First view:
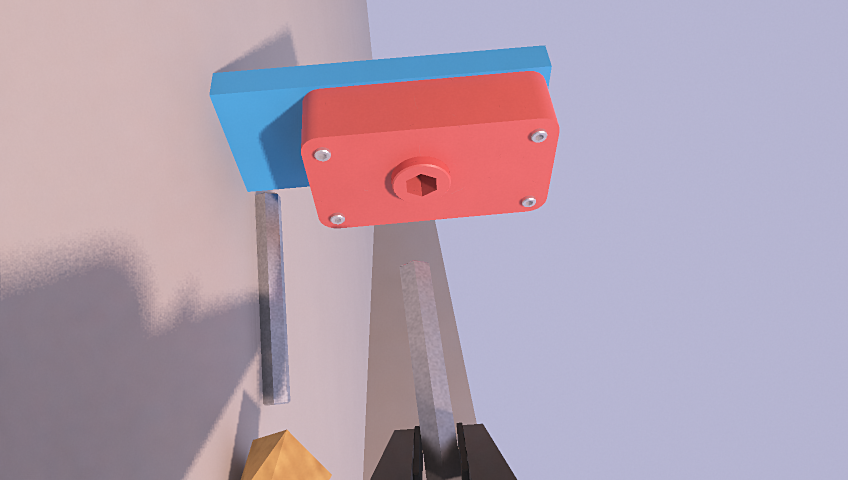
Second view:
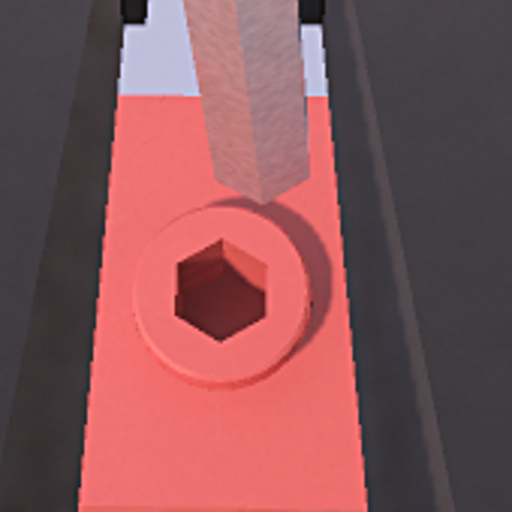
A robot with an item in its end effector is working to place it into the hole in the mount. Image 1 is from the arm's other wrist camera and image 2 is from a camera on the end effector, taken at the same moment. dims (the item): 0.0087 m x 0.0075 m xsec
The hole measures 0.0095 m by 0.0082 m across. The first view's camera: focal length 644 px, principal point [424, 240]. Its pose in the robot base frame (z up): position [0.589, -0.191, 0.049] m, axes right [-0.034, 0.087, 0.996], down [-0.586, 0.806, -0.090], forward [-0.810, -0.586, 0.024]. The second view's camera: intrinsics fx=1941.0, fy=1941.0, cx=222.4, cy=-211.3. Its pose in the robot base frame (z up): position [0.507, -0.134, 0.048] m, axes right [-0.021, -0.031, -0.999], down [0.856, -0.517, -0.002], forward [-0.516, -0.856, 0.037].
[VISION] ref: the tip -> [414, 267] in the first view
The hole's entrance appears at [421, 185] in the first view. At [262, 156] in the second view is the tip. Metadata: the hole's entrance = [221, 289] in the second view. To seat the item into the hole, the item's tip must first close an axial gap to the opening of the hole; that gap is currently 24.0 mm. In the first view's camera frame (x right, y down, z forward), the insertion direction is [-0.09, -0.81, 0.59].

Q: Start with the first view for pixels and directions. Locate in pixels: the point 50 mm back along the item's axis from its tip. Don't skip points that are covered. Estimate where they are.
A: [443, 469]

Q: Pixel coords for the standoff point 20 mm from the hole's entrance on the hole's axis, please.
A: [428, 245]

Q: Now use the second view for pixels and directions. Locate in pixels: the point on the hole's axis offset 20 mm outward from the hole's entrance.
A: [213, 216]

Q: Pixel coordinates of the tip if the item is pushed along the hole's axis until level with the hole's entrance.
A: [266, 250]

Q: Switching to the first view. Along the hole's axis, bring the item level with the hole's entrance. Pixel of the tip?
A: [407, 195]

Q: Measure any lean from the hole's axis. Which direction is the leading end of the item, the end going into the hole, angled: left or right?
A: left

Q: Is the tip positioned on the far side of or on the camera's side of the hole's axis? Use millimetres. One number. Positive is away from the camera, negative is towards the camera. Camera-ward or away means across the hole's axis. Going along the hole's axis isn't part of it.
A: 3.6

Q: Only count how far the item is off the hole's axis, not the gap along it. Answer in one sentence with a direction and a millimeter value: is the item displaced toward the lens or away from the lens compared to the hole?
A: It is displaced 3.6 mm away from the lens.

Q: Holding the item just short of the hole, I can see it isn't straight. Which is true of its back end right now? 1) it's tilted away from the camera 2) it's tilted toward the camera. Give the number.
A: 1

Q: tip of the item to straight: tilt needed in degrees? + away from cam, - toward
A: +4°

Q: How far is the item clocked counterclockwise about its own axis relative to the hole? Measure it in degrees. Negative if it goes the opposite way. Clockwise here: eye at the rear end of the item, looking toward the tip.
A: 1

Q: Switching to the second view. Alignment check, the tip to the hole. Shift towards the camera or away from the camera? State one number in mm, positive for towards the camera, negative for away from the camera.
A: 3.3

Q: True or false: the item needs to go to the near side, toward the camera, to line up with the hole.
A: True
